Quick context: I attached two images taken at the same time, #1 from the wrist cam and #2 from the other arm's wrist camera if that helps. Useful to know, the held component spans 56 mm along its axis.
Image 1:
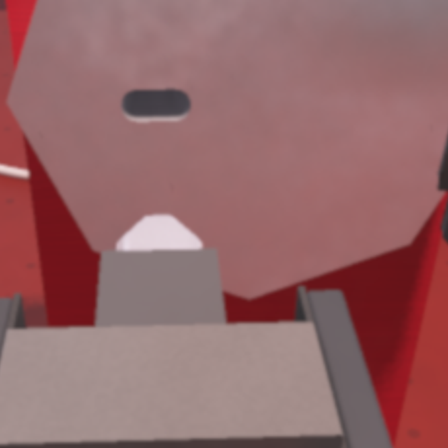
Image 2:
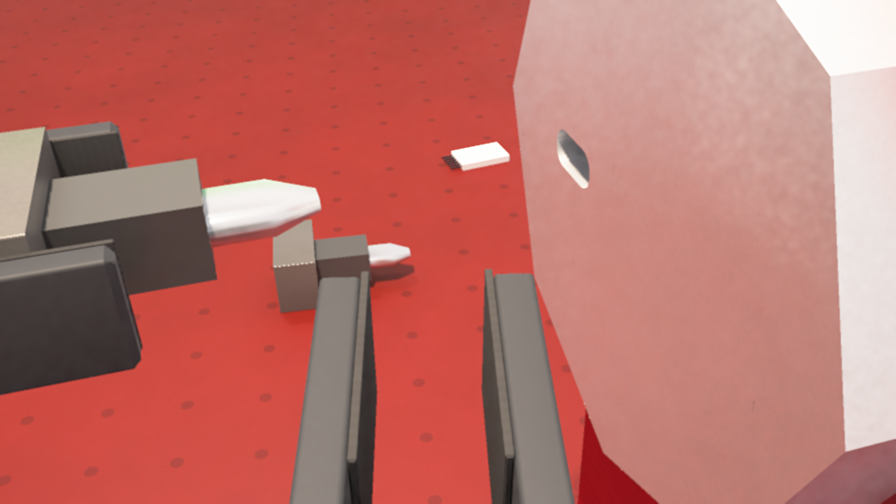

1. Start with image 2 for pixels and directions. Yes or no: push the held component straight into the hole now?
Yes. It's lined up and straight, so slide it straight in.
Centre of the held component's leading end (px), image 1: [158, 221]
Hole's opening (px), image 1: [156, 105]
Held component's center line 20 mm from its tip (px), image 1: [160, 299]
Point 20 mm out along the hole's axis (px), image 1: [157, 151]
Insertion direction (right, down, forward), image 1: [-0.03, -0.59, 0.81]
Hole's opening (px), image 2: [572, 158]
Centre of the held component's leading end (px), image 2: [318, 199]
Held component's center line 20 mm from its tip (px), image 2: [190, 220]
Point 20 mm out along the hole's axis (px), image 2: [461, 176]
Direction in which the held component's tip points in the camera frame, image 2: [0.96, -0.17, 0.22]
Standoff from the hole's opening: 44 mm
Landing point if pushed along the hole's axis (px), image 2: [572, 158]
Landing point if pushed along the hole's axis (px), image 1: [156, 105]
